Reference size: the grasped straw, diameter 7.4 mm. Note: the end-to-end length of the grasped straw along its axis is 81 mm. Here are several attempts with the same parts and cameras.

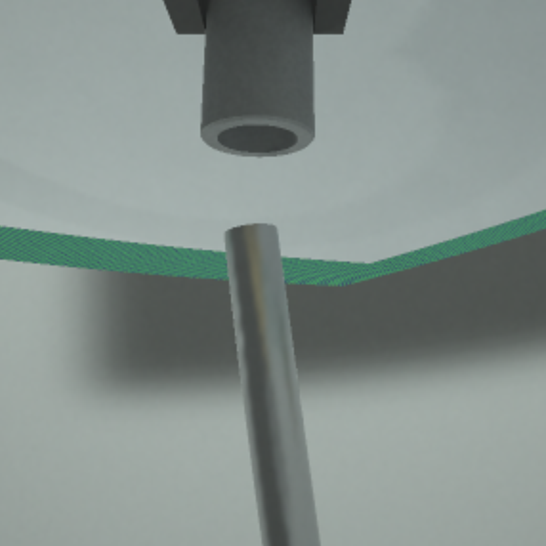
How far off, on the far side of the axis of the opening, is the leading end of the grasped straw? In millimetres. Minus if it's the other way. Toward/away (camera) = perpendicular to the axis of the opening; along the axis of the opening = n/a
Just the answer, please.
0.8

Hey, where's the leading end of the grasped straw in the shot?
(250, 231)

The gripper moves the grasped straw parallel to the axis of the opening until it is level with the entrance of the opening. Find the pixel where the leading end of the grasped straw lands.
(252, 141)

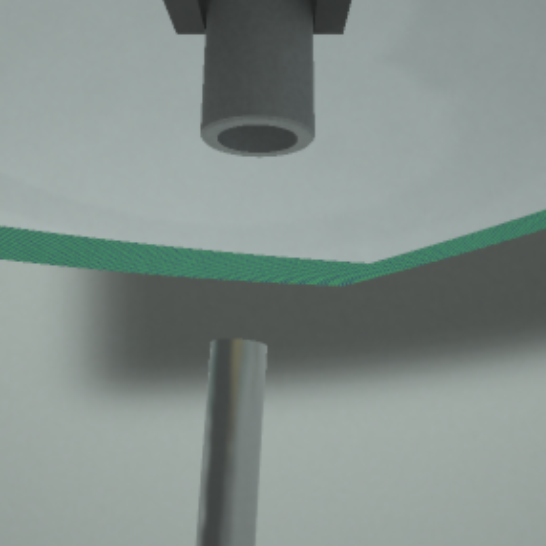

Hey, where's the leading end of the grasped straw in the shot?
(239, 344)

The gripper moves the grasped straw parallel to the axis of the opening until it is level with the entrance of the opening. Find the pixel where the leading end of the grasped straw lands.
(242, 139)

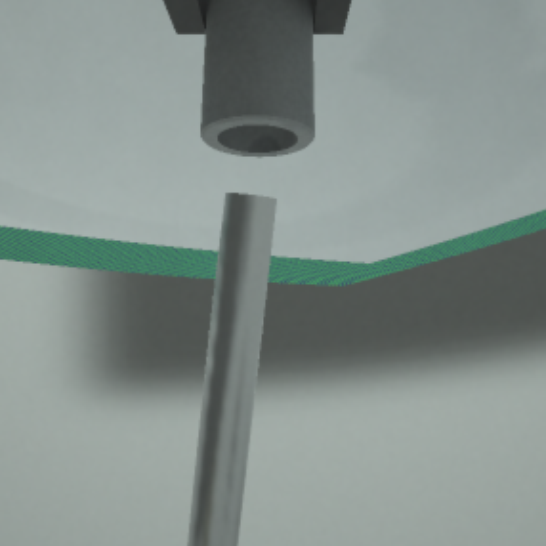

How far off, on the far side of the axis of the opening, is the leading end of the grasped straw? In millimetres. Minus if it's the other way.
2.7

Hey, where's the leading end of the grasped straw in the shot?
(251, 196)

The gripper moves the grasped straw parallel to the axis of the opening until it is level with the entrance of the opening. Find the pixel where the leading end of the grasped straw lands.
(251, 145)

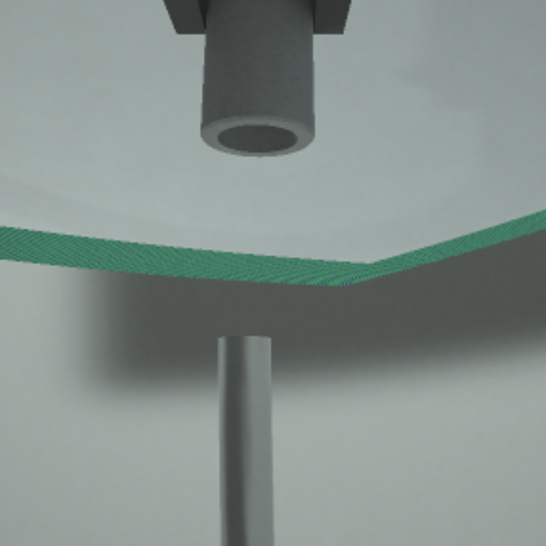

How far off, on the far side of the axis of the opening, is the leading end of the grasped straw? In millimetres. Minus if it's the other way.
7.2

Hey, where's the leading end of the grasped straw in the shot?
(244, 338)

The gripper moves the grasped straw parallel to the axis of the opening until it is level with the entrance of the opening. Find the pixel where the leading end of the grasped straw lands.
(247, 155)

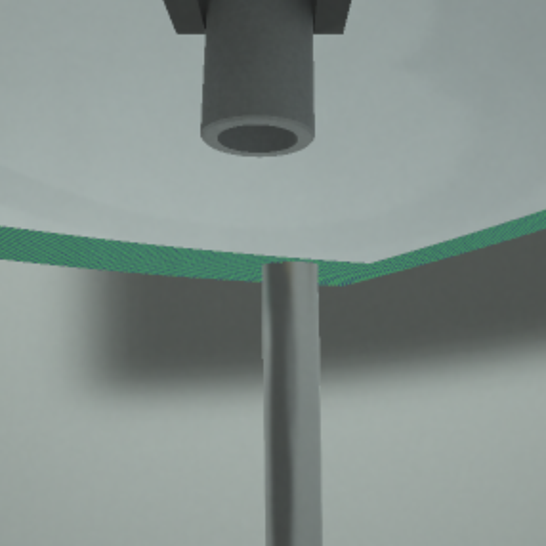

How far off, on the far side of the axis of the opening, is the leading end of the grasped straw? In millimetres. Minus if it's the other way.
-0.9

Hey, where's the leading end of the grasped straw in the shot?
(289, 265)

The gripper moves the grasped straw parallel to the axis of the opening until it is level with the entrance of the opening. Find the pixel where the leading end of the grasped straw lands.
(289, 137)
